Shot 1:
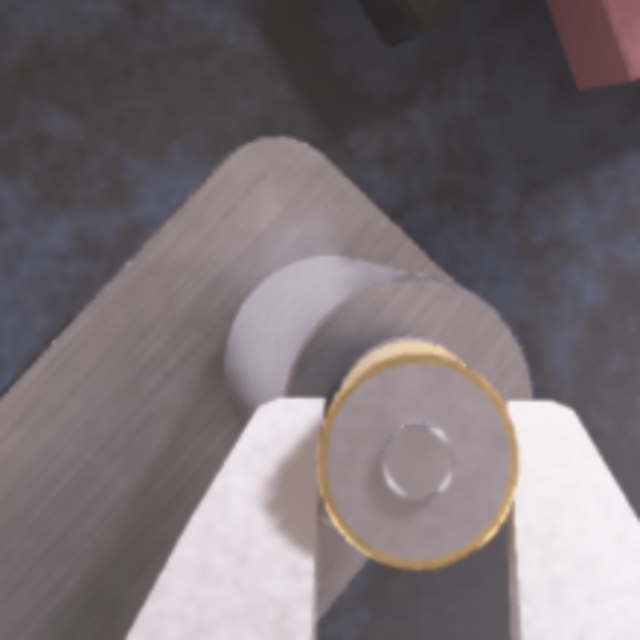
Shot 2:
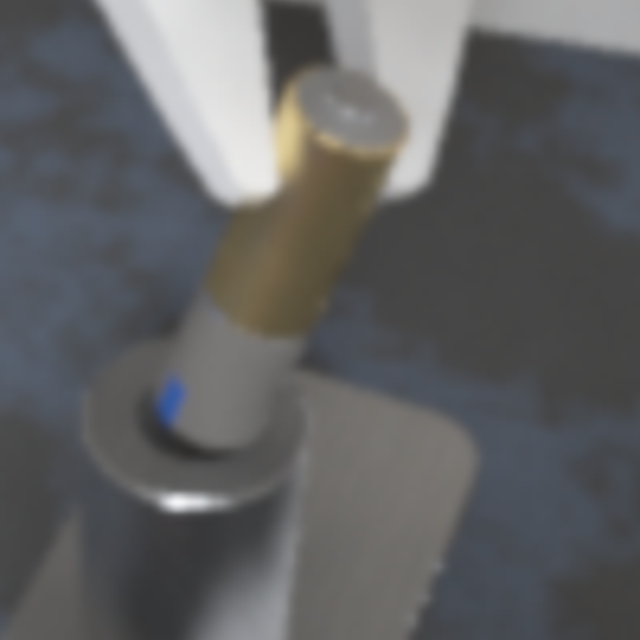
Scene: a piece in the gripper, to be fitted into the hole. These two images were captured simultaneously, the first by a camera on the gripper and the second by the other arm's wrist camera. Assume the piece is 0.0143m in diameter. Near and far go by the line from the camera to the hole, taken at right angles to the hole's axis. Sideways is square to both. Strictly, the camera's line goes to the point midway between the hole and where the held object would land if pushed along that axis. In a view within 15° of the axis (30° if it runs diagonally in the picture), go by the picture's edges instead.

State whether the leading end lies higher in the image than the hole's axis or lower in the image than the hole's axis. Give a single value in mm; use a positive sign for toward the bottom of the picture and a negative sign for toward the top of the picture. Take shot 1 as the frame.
-0.2
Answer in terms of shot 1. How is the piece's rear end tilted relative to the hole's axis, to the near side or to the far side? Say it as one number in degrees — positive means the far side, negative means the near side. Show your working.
Leading end at x=407, y=407
50 mm back along its center line: x=418, y=459
If it were straight, that would be at x=592, y=517
The difference has a component of 172.6 px to the near side
At about 13.6 px/mm, that's 172.6 / 13.6 = 12.7 mm
Its rear end leans asin(12.7 / 50) = 15° that way, so its leading end points to the far side
Answer: -15
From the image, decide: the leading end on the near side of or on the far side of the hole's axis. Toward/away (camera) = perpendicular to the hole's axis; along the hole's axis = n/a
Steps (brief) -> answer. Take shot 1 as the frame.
Shot 1: leading end at x=407, y=407, hole at x=412, y=412
Shot 2: leading end at x=209, y=405, hole at x=196, y=415
Let g be the gap along the axis, d the offset away from shot 1's camera, and s the offset downward in shot 1
s ≈ -0.2 mm
In shot 1 it looks -0.7 mm out along the axis: 0.3 g + 0.95 d = -0.7
In shot 2 it looks 1.4 mm out along the axis: 0.66 g + 0.09 d + 0.74 s = 1.4
Solving: g = 2.6 mm, d = -1.5 mm
Answer: Near side
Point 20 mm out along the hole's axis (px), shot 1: x=469, y=447
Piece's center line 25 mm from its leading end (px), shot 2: x=276, y=265
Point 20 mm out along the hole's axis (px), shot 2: x=204, y=303
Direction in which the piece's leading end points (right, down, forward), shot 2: [-0.30, 0.70, 0.64]
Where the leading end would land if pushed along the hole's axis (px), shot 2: x=208, y=419
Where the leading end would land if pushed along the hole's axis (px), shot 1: x=401, y=403
